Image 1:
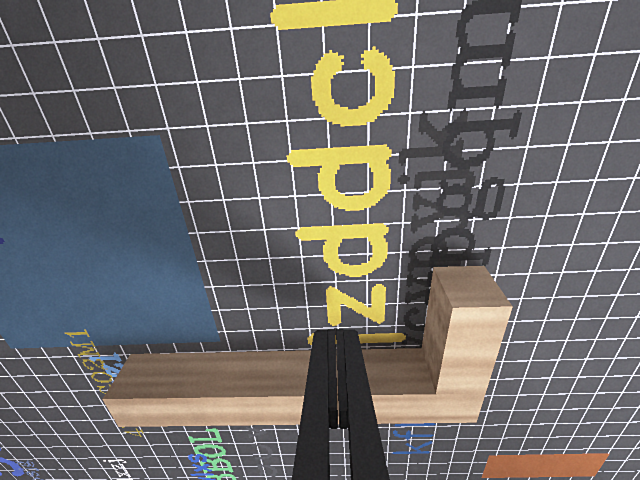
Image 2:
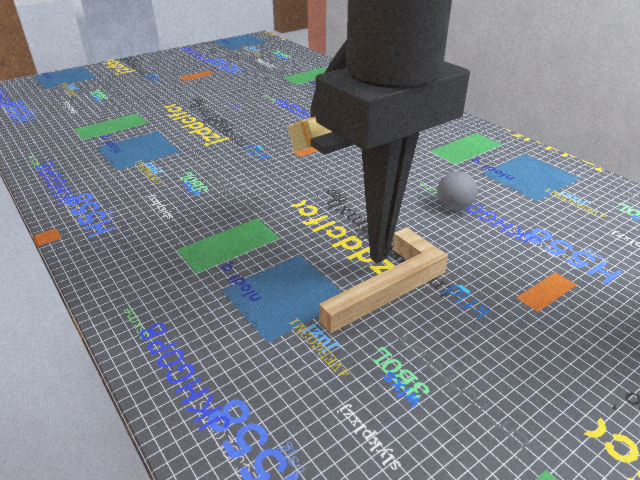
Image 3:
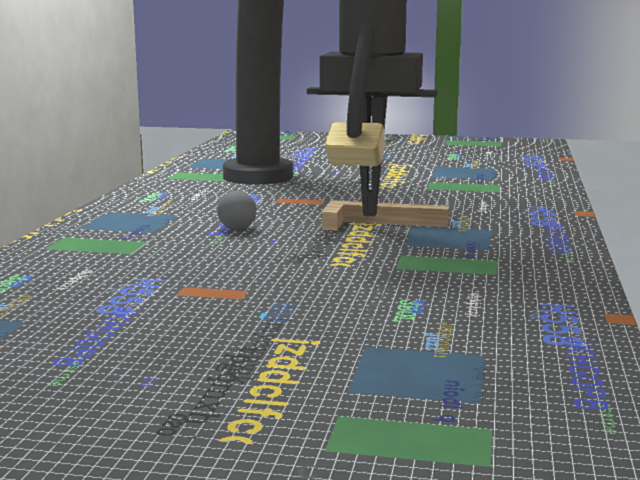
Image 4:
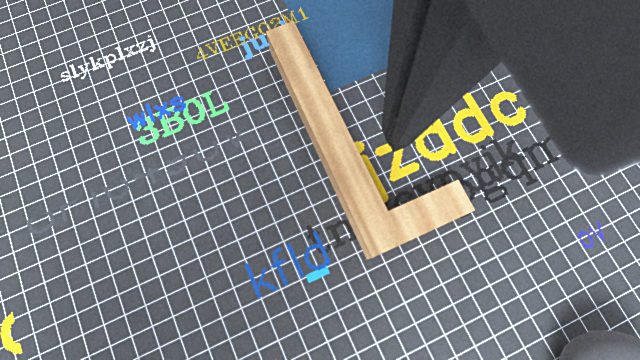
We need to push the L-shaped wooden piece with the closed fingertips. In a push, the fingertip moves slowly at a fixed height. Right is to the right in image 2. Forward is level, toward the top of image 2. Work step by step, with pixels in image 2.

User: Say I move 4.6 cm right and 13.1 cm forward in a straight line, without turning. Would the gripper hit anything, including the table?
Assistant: Path of the gripper's tip: (378, 259) to (411, 181)
Height above the table: 1.3 cm to 1.3 cm
After 3.0 cm, a finger hits the L-shaped wooden piece at (396, 234).
Answer: Yes
